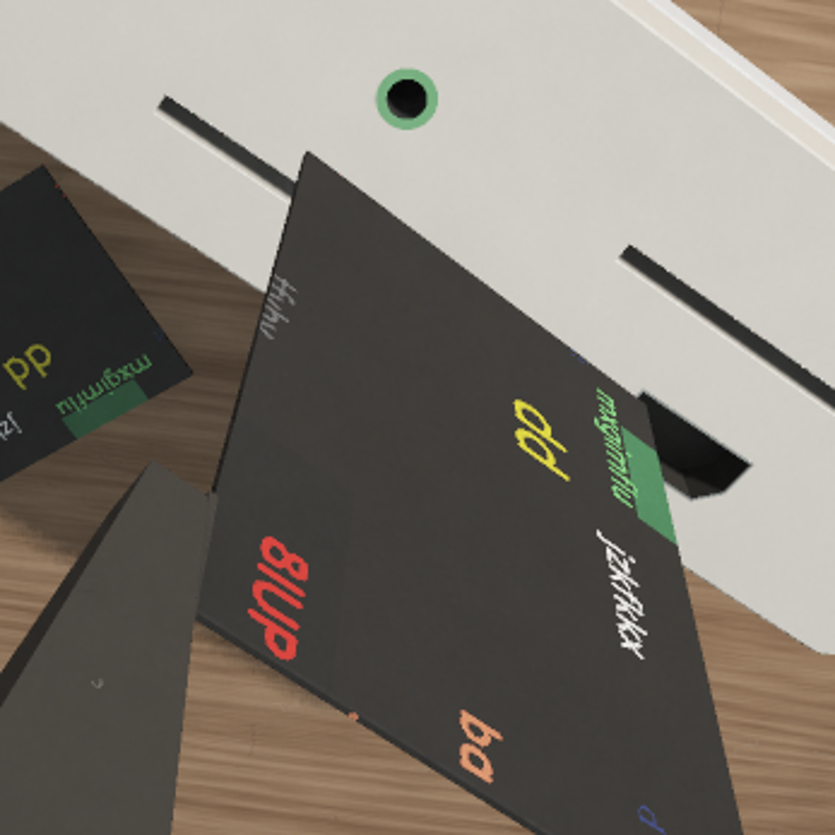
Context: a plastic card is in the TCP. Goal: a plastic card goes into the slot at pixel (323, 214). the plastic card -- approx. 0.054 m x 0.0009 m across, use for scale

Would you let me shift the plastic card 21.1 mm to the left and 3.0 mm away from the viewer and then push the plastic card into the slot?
Not yet. Tilt the plastic card's tail end 2° to the right and 3° toward the viewer, pivoting on its leading end. Roll it 3° anticlockwise, as seen from its tail end. Then make that move, and guide it straight in.
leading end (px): (481, 284)
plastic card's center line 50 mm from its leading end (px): (488, 515)
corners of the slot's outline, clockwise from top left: (165, 95), (482, 310), (470, 324), (154, 112)
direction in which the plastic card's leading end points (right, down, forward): [0.07, -0.50, 0.87]
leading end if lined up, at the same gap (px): (309, 305)
